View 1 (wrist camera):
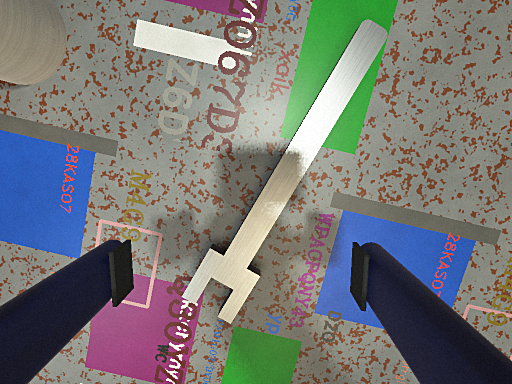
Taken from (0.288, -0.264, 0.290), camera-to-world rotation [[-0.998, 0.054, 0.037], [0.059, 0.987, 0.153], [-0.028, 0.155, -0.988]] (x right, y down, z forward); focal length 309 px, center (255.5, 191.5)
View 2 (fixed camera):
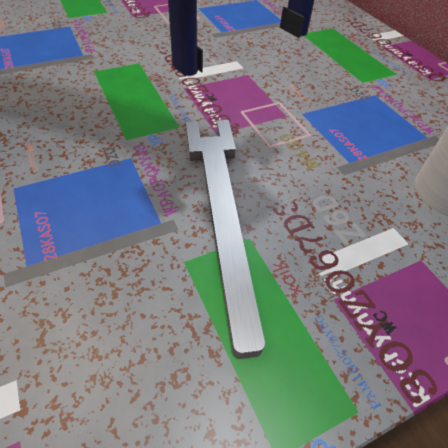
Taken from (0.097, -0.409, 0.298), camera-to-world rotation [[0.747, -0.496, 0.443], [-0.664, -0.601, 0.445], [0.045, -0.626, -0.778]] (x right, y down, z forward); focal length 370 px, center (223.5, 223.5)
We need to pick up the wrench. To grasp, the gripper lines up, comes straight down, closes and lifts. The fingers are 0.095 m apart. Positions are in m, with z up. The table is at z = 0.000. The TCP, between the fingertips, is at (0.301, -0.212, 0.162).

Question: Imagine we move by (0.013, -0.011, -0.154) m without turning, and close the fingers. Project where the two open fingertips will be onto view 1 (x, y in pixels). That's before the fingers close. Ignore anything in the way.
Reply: (187, 189) and (290, 190)

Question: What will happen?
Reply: A finger hits the wrench on the way in.

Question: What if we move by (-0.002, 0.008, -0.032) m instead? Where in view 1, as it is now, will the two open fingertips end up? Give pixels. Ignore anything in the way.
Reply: (163, 254) and (338, 256)

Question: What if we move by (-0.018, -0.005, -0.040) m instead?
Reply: (192, 226) and (362, 228)

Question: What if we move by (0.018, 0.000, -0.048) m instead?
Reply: (137, 234) and (297, 235)

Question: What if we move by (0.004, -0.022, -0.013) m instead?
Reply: (131, 208) and (334, 210)

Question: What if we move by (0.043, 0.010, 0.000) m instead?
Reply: (40, 288) and (251, 292)

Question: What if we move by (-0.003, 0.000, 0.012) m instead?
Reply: (127, 275) and (367, 278)
